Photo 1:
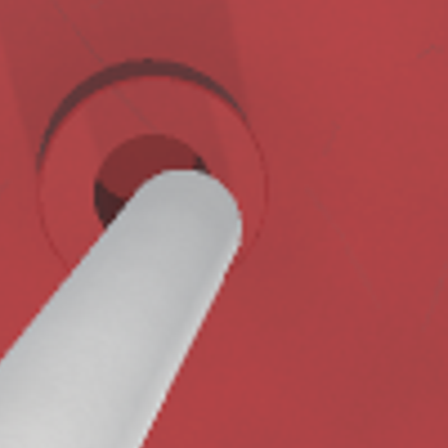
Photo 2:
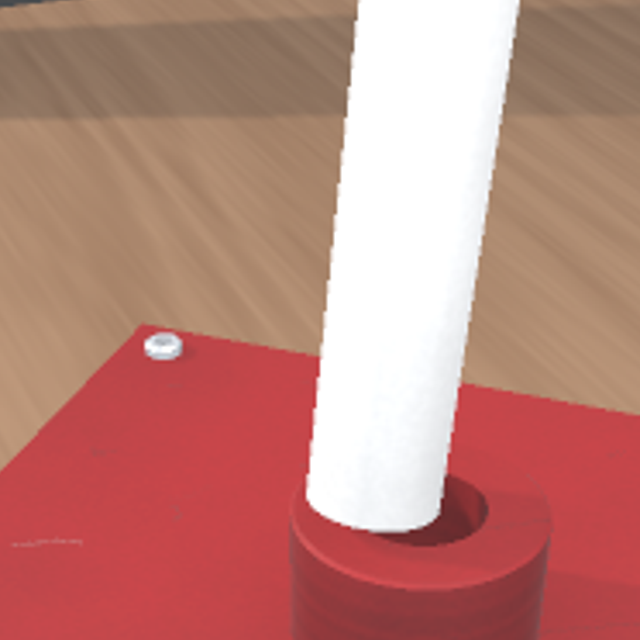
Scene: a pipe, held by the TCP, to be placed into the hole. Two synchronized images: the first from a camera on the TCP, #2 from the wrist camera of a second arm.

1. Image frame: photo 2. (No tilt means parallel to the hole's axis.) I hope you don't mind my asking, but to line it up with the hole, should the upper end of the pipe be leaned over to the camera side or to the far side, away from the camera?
Camera side

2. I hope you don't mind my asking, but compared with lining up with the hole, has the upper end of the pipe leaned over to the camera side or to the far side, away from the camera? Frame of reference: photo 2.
Far side

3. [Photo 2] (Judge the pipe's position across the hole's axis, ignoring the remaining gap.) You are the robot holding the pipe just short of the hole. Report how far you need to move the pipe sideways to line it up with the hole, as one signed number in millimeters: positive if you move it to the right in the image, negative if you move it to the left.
+4.4 mm

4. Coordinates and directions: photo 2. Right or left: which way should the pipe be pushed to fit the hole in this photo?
It should be pushed to the right.

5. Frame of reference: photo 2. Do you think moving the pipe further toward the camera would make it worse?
Yes

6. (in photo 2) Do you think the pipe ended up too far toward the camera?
Yes

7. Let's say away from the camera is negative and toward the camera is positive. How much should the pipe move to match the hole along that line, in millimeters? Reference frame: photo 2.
-1.3 mm

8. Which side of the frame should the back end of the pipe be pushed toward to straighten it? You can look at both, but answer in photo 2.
Left

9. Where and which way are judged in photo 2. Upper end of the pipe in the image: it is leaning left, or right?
right

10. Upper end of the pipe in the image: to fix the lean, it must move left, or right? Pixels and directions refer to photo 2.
left
